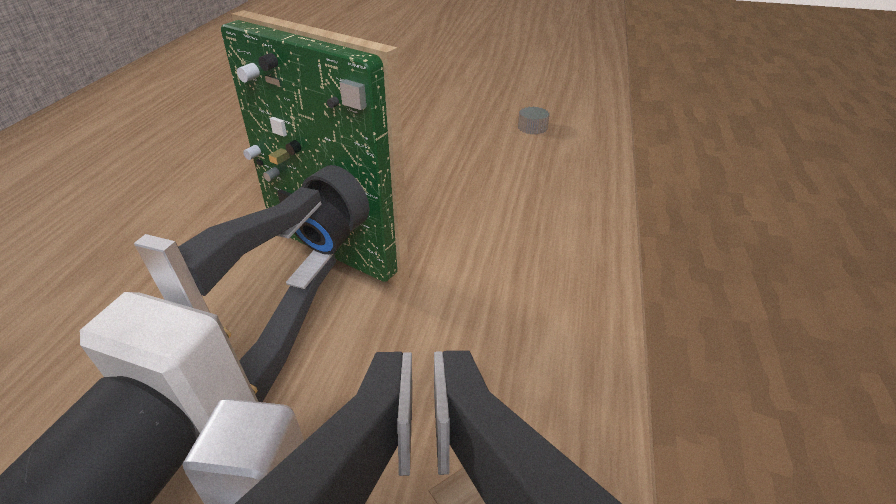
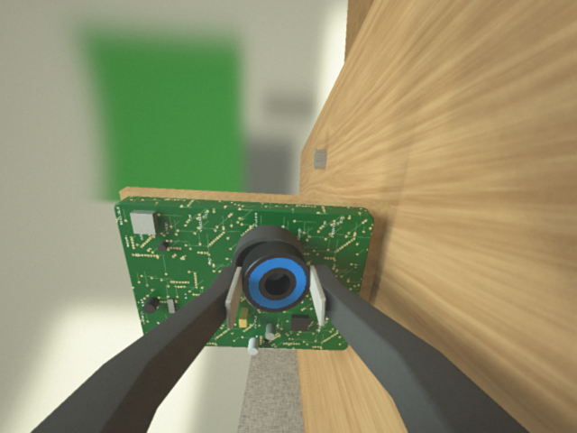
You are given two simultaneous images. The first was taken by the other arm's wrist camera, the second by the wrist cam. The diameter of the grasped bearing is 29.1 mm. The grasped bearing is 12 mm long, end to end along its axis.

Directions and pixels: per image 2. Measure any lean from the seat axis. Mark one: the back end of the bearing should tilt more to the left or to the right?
left

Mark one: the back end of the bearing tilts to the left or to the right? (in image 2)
right

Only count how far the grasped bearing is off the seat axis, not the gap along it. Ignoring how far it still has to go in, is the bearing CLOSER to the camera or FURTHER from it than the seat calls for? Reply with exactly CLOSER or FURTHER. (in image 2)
CLOSER

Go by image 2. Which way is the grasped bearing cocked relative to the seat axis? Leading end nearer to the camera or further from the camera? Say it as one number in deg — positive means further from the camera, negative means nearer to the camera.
+5
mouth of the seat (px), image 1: (326, 207)
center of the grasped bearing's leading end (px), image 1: (326, 218)
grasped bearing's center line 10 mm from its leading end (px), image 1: (314, 231)
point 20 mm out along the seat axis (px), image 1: (298, 226)
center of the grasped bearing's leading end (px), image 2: (274, 269)
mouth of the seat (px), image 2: (267, 269)
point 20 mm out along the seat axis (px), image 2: (264, 298)
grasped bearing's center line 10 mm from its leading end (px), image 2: (277, 282)
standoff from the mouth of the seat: 5 mm
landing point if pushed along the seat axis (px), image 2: (274, 263)
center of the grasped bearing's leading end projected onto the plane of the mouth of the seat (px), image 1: (332, 213)

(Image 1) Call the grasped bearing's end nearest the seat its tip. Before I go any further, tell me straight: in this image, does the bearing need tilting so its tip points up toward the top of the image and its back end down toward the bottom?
No

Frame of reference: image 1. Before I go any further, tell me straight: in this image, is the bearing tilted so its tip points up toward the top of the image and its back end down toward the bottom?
Yes
